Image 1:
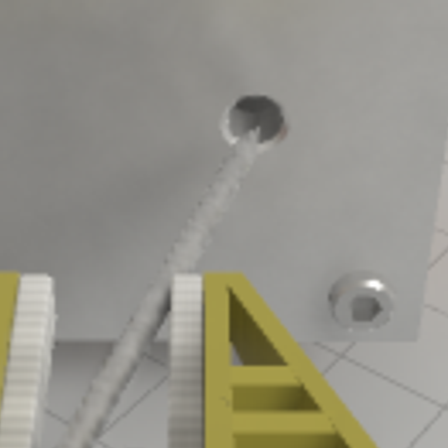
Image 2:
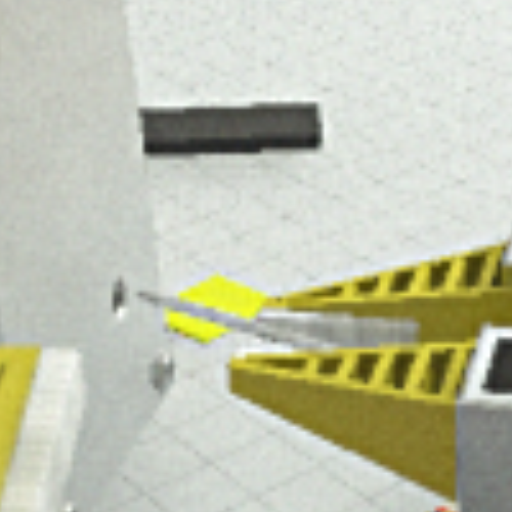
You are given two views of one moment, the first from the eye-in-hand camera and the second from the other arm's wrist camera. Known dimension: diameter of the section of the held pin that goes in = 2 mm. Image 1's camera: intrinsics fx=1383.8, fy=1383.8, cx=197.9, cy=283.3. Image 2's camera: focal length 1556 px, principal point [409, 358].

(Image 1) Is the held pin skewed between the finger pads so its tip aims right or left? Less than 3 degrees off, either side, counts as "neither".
right

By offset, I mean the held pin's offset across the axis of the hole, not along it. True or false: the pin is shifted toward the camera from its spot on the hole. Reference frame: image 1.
True

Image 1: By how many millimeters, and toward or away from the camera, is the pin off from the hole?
1 mm toward the camera.

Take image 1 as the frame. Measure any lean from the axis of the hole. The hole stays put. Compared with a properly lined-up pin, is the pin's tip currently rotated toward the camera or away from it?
The tip is rotated 1.7° away from the camera.

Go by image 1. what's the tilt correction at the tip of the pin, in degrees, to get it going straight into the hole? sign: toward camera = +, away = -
+1.7°

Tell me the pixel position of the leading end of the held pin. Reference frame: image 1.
[257, 128]

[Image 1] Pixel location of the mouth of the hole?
[255, 124]

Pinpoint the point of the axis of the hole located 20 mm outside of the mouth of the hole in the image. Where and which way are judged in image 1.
[264, 287]

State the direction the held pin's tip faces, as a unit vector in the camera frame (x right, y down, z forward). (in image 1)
[0.33, -0.61, 0.72]

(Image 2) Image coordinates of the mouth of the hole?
[119, 299]

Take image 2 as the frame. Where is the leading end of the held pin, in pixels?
[135, 292]

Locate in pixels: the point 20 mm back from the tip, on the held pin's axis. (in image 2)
[251, 327]

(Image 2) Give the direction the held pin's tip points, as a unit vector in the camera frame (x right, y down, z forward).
[-0.85, -0.25, 0.46]

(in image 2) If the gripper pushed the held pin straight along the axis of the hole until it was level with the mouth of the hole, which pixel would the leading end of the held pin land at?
[118, 291]

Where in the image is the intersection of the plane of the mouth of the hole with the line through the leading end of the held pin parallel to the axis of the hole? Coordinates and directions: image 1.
[256, 110]
